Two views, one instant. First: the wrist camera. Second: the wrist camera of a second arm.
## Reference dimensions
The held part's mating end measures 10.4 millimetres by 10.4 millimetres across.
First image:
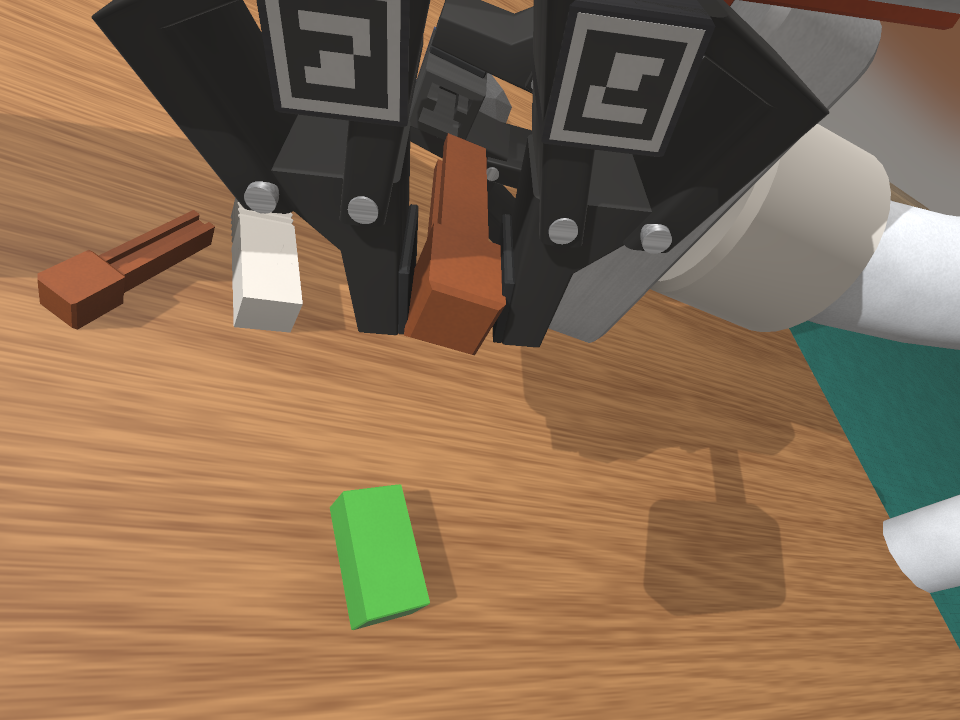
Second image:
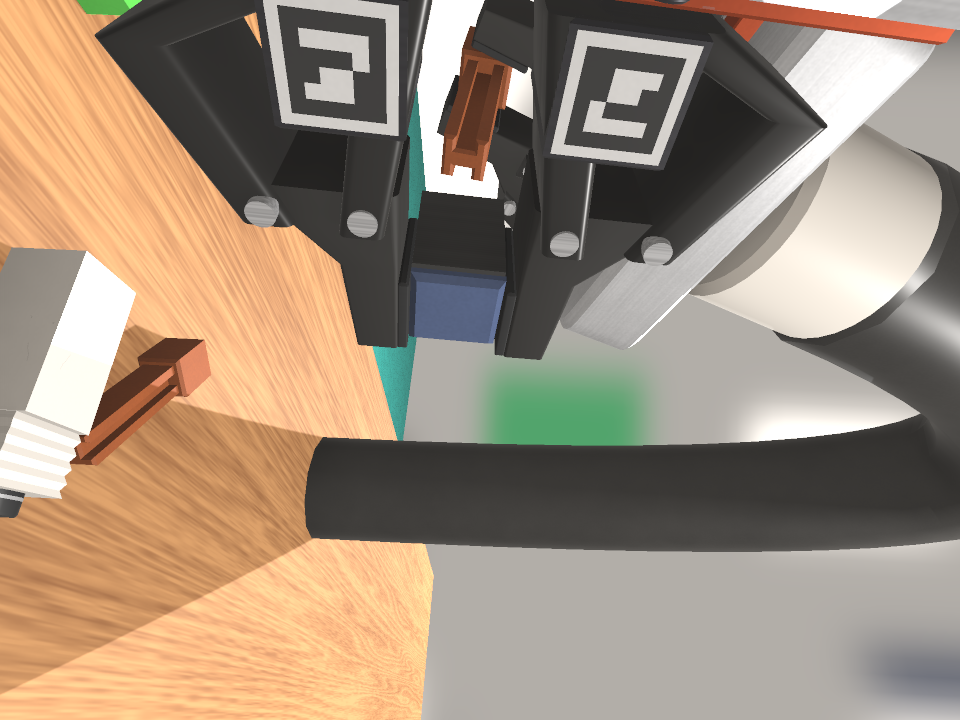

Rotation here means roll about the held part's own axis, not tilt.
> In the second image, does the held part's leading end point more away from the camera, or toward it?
toward
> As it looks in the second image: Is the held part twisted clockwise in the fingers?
no
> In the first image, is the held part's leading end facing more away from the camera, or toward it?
away
